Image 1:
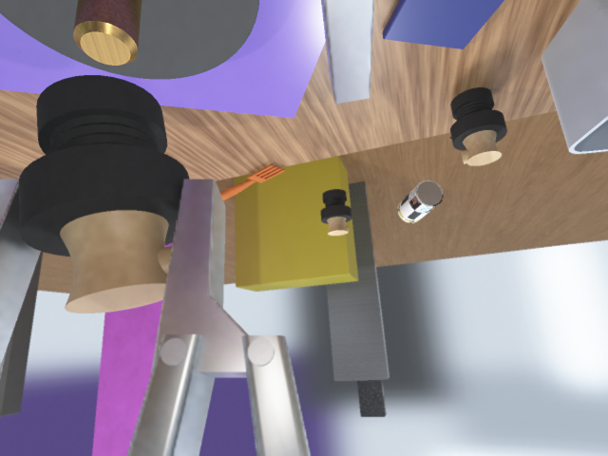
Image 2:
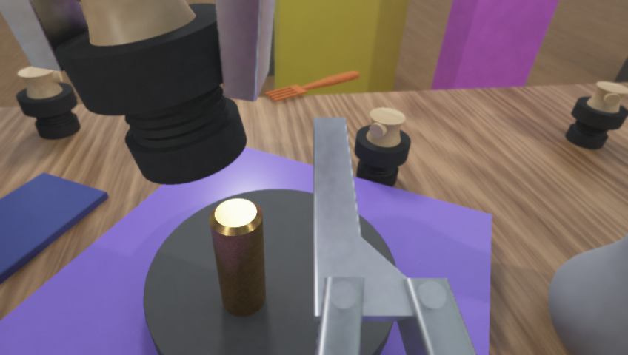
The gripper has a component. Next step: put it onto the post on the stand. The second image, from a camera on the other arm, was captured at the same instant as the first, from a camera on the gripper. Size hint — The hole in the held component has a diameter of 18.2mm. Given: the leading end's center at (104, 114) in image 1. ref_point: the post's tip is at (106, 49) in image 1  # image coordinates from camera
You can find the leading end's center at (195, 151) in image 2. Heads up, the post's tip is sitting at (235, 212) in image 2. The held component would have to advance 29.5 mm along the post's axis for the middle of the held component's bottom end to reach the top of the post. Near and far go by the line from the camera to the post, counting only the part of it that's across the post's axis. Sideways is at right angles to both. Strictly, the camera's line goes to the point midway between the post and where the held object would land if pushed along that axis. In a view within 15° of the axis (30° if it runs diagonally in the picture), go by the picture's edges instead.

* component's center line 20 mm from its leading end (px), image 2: (167, 83)
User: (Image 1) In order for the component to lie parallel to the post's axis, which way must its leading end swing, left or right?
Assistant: right
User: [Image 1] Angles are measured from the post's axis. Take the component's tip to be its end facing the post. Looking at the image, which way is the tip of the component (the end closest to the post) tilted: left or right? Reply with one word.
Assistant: left
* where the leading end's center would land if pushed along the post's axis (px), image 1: (113, 25)
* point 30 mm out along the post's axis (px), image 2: (228, 136)
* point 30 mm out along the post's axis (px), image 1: (96, 135)
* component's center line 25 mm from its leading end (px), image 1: (114, 198)
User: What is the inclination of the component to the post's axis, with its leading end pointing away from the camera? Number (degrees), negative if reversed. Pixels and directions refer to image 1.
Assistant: 7
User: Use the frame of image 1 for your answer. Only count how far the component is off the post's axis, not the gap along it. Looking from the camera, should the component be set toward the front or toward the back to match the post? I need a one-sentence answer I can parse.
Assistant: It should be set toward the back.
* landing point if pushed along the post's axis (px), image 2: (207, 228)
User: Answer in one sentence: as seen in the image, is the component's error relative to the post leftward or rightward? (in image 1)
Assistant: Its error is rightward.
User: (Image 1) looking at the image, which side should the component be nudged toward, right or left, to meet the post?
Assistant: left
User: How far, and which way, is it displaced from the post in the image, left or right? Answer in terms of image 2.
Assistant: 10 mm left
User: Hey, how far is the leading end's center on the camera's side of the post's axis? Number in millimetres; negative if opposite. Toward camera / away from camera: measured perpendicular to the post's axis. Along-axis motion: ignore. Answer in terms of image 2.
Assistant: 5
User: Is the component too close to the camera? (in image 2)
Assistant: Yes.
